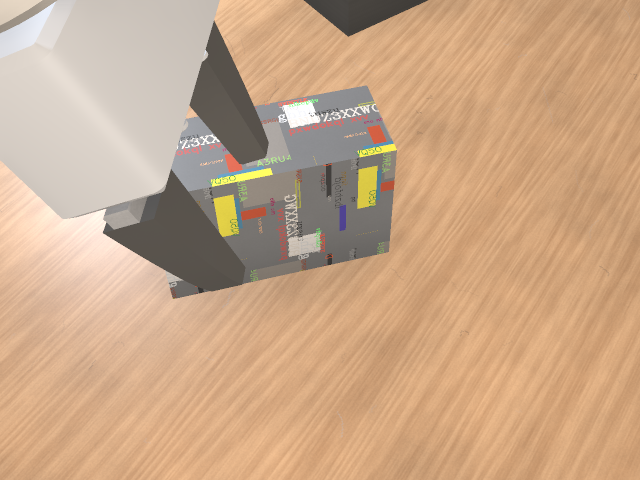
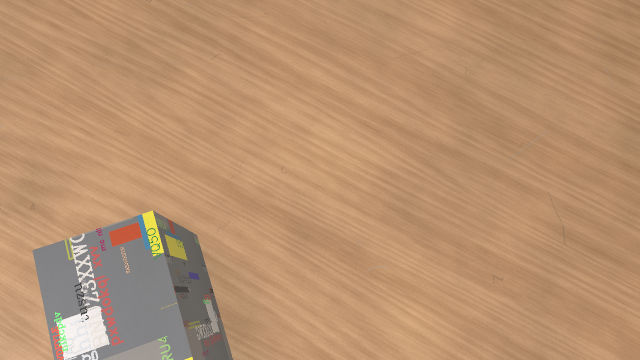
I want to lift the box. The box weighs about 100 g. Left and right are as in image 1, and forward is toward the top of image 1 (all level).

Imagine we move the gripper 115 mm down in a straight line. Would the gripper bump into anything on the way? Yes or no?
Yes
